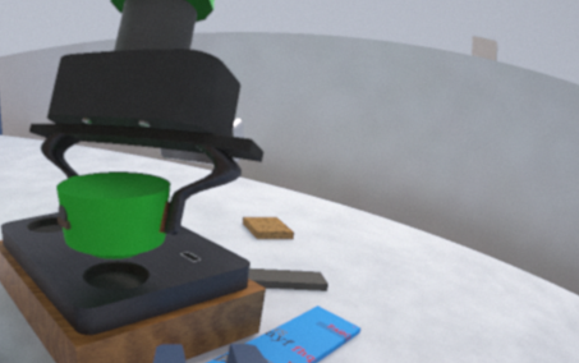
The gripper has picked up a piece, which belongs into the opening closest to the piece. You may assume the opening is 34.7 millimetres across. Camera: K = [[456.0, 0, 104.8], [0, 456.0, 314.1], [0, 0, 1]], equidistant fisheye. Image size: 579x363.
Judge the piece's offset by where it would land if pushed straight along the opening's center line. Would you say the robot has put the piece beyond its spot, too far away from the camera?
Yes
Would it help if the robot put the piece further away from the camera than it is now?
No
